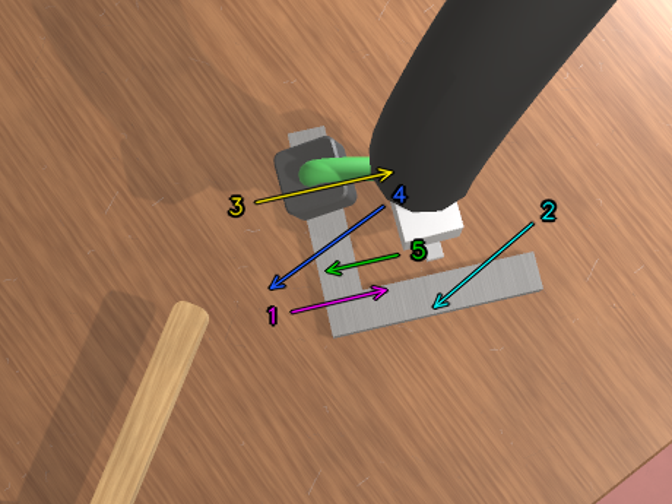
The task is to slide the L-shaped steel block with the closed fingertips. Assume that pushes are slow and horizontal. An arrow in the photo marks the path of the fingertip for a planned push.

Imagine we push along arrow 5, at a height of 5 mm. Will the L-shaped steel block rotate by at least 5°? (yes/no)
no
